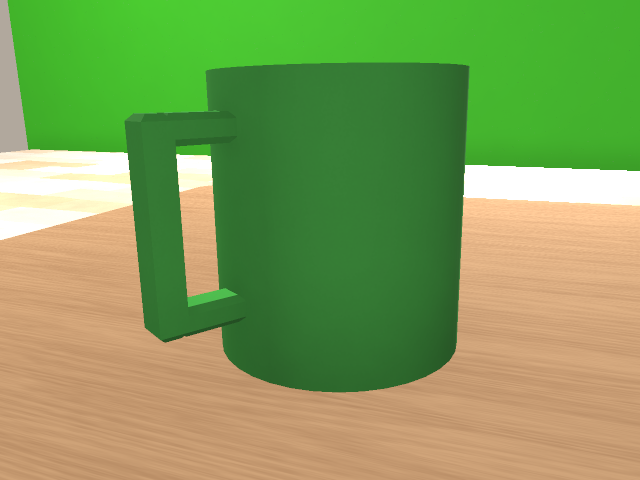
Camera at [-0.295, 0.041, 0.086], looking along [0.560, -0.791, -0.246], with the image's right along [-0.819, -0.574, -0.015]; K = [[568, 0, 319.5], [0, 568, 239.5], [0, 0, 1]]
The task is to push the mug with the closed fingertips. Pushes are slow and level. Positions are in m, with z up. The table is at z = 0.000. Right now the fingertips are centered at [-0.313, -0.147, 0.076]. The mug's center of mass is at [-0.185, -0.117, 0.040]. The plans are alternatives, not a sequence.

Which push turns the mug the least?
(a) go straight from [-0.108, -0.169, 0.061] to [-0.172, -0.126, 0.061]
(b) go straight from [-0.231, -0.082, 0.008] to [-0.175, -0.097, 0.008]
(a)
